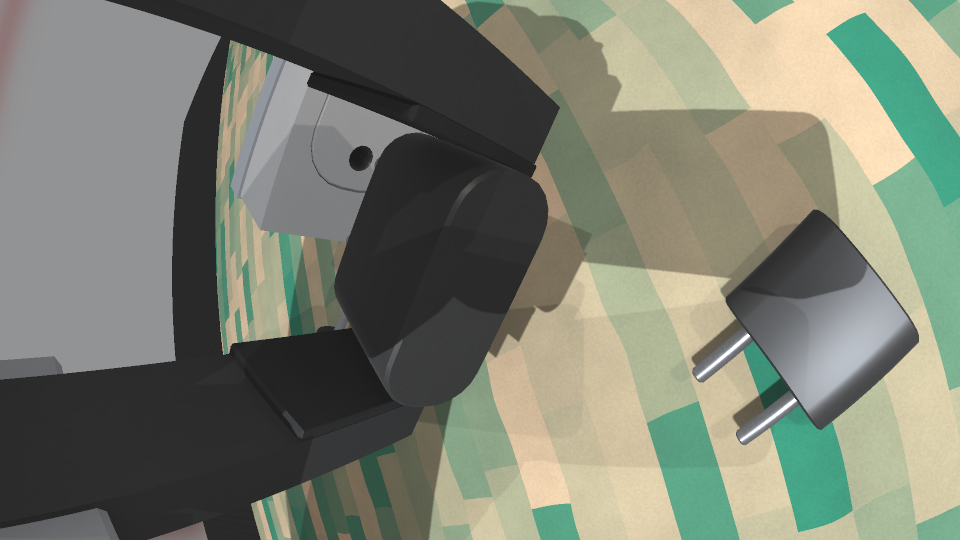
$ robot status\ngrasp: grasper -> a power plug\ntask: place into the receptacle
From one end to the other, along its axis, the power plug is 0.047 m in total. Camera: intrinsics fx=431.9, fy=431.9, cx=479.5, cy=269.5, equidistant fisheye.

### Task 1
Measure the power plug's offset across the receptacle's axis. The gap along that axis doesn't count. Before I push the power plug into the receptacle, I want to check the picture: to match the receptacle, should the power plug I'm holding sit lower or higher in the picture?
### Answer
higher

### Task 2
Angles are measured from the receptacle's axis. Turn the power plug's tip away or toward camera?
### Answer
toward

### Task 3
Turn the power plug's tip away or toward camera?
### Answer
toward
